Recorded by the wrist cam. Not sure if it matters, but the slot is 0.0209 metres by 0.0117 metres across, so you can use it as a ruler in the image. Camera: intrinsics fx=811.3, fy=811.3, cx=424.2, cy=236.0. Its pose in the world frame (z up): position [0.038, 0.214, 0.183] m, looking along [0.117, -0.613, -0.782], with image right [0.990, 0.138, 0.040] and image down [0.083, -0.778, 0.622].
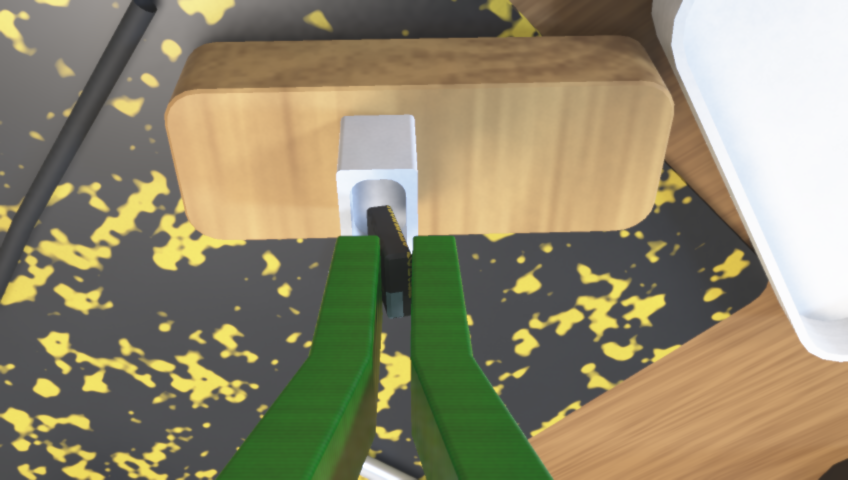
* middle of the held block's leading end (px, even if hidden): (379,235)
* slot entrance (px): (378,220)
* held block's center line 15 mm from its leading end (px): (394,272)
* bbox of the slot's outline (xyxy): [349, 179, 406, 258]
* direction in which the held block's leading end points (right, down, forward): [-0.23, -0.48, 0.84]
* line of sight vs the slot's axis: 37 degrees
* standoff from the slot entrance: 3 mm
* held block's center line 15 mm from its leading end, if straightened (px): (379,282)
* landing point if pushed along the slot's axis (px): (379,227)

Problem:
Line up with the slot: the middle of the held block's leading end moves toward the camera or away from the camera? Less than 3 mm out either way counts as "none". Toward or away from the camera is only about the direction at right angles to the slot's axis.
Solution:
none

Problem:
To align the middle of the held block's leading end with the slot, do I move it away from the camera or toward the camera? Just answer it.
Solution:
toward

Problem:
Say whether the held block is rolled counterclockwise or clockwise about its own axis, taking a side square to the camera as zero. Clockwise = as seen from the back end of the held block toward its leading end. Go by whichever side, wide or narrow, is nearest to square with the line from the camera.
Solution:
clockwise

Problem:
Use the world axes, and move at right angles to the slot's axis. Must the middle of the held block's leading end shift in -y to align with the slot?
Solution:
no

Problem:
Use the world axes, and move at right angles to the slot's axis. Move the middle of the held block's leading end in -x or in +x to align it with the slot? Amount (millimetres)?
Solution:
0 mm

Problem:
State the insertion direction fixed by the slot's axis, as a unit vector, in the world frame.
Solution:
[0.00, 0.00, -1.00]

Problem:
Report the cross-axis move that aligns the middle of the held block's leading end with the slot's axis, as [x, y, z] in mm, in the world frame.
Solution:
[-0.4, 1.9, 0.0]

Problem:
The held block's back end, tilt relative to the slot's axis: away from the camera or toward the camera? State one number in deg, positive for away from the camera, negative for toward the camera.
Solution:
-9

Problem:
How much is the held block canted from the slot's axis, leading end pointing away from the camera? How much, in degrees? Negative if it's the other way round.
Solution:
+9
